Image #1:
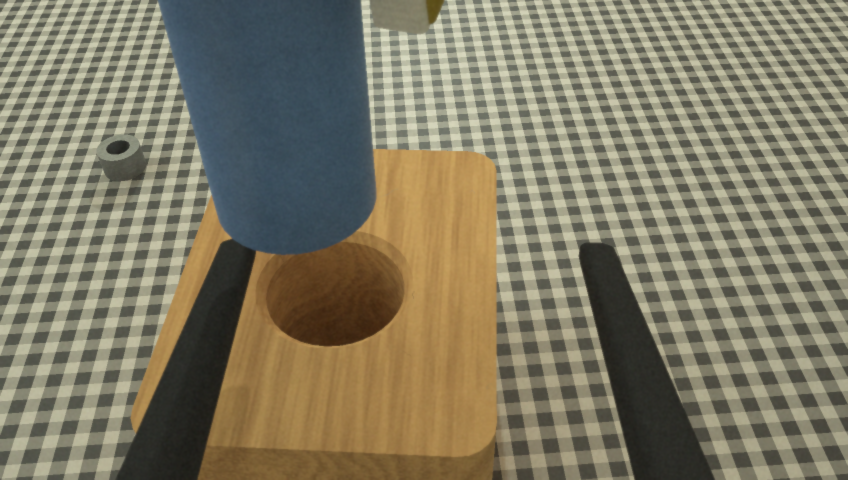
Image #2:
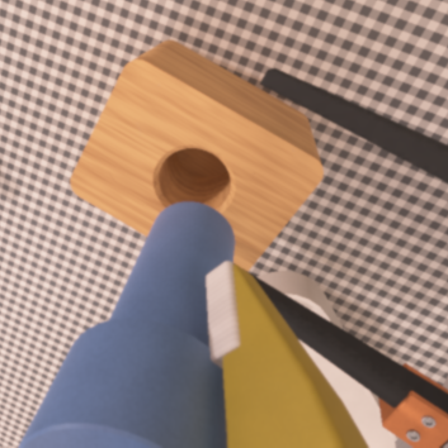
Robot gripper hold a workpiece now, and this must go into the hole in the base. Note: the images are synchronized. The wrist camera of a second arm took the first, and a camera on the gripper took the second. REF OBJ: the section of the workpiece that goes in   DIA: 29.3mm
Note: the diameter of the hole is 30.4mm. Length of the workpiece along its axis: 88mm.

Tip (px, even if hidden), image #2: (193, 236)
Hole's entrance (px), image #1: (334, 284)

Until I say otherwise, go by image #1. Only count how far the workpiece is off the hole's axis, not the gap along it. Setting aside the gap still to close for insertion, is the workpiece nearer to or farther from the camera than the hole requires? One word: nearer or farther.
nearer
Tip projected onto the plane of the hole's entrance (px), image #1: (316, 308)
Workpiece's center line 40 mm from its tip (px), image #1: (263, 10)
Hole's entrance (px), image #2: (193, 183)
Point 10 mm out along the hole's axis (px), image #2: (189, 194)
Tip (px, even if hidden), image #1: (298, 205)
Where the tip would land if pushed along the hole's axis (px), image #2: (204, 197)
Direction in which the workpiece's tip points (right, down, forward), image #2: [0.24, -0.34, 0.91]
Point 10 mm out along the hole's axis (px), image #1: (330, 253)
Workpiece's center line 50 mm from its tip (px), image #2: (163, 343)
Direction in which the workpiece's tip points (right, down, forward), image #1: [0.02, 0.70, 0.71]

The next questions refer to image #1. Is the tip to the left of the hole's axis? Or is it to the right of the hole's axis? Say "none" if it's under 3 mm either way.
Left

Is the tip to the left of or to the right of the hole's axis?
Left

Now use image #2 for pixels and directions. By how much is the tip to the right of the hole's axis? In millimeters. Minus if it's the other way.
+6.0

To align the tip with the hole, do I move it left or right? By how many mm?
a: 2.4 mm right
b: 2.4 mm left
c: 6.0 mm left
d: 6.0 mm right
c
